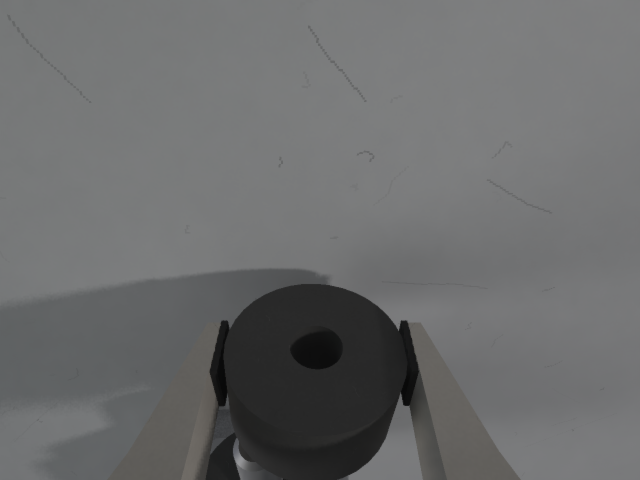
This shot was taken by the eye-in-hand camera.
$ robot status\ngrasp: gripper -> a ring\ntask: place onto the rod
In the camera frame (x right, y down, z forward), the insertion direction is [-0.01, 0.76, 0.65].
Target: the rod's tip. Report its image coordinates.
x=255, y=444
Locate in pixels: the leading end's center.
x=311, y=397
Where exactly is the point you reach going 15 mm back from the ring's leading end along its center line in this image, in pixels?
x=314, y=363
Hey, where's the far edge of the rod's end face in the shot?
x=254, y=428
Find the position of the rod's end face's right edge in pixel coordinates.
x=272, y=441
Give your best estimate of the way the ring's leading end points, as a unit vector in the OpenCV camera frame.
[-0.07, 0.79, 0.60]
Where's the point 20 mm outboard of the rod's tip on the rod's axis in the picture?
x=247, y=404
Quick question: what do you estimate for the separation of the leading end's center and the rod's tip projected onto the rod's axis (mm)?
1.8
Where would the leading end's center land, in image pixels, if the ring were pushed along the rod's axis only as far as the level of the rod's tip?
x=311, y=401
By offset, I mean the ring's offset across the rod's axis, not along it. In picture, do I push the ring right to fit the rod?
No
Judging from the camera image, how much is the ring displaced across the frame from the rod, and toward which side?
15.4 mm toward the right
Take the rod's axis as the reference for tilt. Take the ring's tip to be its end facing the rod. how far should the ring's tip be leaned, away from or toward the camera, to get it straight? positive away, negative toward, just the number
+3°
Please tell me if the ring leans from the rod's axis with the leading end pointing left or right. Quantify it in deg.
4° left
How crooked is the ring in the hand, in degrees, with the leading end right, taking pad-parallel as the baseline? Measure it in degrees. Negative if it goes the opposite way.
-3
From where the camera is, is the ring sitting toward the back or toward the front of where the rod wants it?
back
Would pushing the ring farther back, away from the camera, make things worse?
Yes
